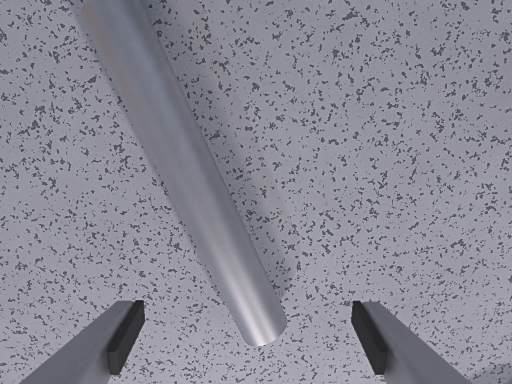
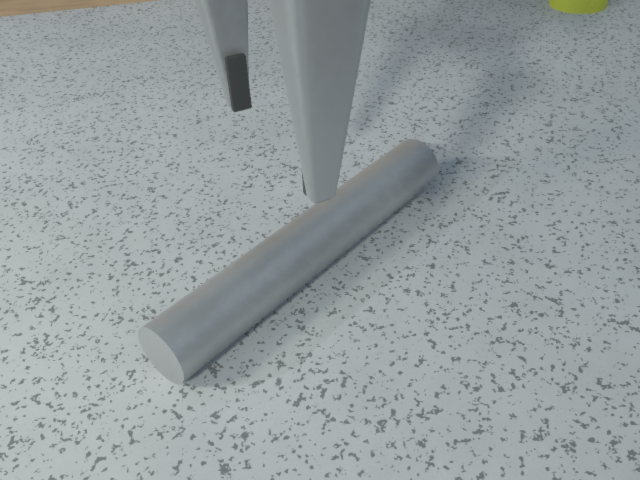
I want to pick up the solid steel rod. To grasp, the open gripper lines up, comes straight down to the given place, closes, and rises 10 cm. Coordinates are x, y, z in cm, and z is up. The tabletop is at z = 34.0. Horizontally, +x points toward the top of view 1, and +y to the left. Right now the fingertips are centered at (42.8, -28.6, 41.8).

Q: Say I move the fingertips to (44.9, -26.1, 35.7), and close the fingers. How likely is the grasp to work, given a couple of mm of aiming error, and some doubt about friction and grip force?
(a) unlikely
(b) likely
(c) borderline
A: a

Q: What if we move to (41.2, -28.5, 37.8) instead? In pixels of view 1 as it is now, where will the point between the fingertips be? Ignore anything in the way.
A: (249, 288)

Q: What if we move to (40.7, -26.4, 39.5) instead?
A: (190, 323)
